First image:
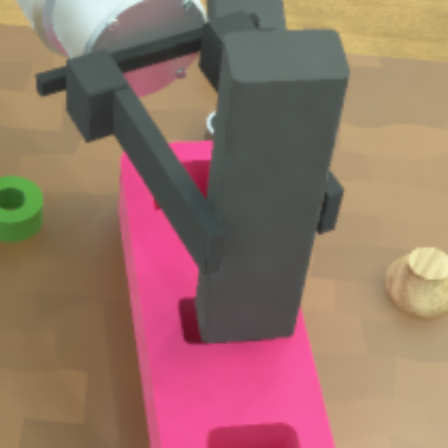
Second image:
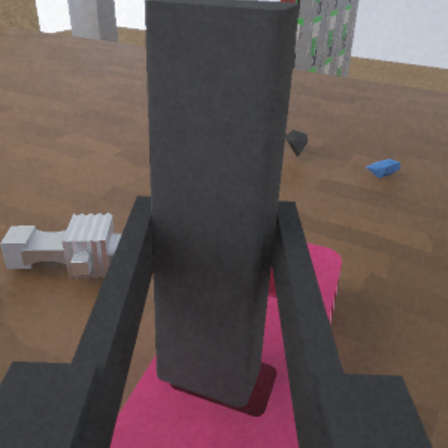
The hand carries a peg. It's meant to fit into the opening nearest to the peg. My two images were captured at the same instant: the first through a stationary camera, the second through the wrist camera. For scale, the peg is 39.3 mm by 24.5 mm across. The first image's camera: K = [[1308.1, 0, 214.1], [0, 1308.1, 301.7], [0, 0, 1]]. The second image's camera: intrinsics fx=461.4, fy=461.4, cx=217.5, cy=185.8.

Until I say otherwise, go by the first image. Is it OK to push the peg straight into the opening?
No. Swing the peg's upper end 3 deg away from the viewer, pivoting on its tip. Move the peg 7 mm to the left and 2 mm toward the viewer. Then push it straight in.

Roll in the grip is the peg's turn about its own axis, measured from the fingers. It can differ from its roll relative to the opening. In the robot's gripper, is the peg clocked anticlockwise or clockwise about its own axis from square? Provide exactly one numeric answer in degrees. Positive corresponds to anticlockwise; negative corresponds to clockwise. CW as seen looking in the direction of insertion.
-20
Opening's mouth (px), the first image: (228, 318)
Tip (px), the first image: (244, 316)
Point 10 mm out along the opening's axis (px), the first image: (230, 303)
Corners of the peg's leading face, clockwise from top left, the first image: (193, 296), (285, 290), (296, 337), (201, 343)
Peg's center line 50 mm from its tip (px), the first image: (257, 238)
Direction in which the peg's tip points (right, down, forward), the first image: [-0.08, 0.61, 0.79]
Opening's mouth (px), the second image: (224, 376)
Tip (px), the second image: (209, 370)
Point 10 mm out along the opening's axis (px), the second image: (224, 360)
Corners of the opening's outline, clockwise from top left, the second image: (191, 340), (279, 367), (262, 419), (166, 386)
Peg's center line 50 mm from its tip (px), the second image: (213, 273)
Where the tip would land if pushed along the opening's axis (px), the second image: (209, 371)
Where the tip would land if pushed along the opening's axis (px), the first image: (244, 318)

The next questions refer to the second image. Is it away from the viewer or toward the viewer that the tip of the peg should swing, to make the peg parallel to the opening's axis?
Away

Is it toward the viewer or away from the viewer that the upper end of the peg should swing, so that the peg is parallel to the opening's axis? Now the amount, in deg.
Toward, 2 deg
